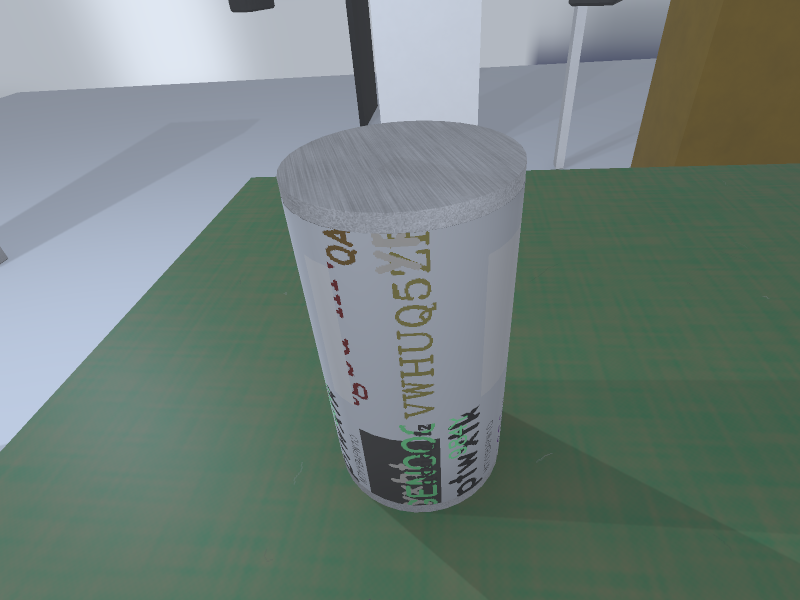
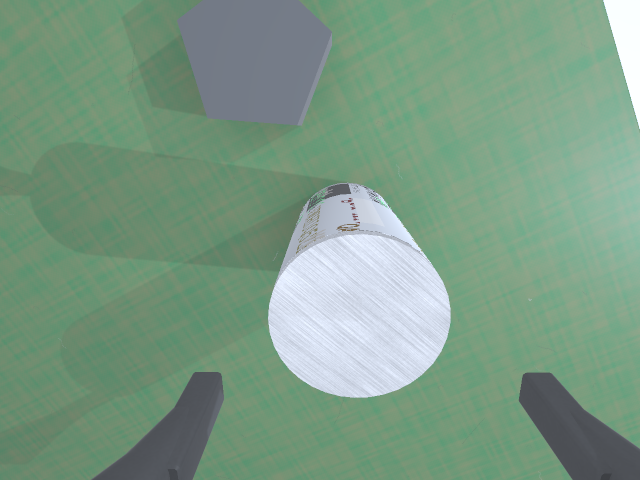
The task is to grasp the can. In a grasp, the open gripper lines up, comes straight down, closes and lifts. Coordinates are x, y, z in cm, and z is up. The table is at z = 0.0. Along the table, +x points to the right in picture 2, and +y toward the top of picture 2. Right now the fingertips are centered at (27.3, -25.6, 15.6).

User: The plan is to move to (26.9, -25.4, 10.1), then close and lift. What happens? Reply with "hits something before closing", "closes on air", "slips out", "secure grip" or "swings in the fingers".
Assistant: secure grip

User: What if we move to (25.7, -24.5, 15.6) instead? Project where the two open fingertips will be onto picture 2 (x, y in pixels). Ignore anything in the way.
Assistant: (161, 351) and (464, 351)

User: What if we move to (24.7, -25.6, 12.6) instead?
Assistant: (172, 330) and (402, 330)
